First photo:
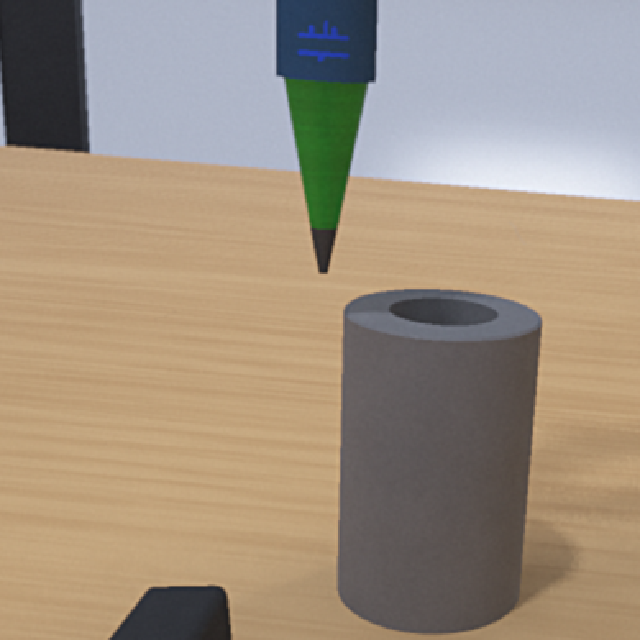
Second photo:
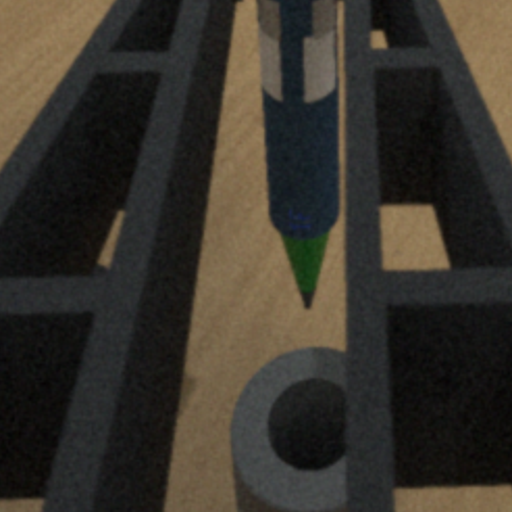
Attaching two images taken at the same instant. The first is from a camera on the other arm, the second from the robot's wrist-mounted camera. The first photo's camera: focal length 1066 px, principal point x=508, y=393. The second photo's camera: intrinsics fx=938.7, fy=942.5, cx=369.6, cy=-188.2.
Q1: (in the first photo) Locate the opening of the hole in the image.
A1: x=443, y=311
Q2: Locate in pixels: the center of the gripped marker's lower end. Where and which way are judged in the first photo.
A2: x=323, y=273
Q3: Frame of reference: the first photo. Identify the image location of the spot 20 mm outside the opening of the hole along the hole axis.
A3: x=451, y=173
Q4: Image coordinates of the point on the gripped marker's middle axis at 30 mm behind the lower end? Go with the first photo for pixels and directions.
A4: x=326, y=44
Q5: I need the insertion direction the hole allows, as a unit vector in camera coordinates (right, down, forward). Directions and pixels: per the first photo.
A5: [-0.07, 0.95, 0.32]
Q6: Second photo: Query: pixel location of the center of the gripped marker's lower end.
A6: x=308, y=306
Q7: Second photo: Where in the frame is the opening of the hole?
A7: x=312, y=422
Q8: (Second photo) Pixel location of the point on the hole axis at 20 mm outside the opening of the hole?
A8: x=310, y=348
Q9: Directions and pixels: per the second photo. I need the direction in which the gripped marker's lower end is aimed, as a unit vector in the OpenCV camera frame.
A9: [0.00, 0.90, 0.43]
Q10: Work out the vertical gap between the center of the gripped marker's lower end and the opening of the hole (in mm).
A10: 6.1 mm
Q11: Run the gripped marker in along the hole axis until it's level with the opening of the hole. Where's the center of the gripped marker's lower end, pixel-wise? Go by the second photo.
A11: x=308, y=328
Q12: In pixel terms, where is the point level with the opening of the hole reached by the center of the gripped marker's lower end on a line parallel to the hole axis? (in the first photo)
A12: x=322, y=316
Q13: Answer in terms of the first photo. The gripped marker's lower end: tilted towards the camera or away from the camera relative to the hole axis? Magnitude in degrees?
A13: 0.0°
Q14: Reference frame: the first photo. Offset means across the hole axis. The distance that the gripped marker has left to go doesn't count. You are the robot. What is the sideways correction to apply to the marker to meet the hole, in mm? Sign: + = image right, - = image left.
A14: +17.2 mm
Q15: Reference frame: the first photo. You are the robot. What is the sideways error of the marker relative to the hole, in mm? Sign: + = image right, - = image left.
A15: -17.2 mm
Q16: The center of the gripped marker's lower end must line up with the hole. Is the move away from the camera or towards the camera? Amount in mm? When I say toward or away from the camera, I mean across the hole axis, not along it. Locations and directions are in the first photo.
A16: Away, 5.8 mm
